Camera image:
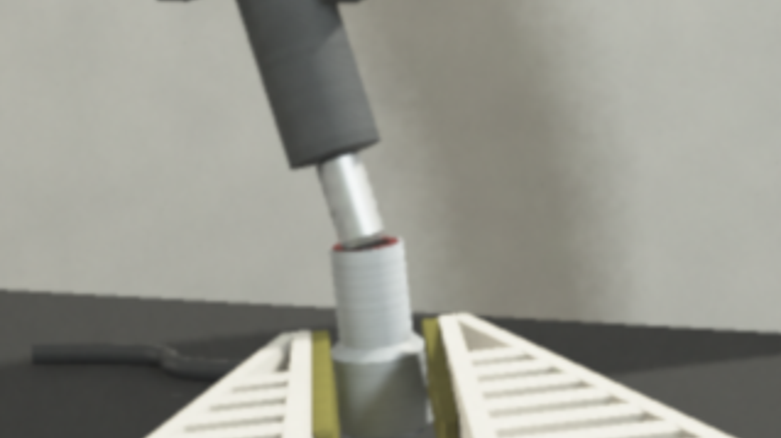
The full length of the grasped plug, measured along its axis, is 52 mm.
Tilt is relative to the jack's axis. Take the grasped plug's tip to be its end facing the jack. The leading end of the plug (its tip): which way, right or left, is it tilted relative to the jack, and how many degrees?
Right, 12°
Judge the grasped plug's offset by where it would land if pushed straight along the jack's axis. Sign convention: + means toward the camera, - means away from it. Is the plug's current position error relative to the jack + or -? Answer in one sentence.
The error is +.
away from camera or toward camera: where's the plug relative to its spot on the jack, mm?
toward camera, 3 mm
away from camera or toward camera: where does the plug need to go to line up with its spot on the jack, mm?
away from camera, 3 mm
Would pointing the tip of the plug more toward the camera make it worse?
Yes
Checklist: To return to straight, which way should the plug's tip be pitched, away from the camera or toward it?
The tip should be pitched 13° away from the camera.
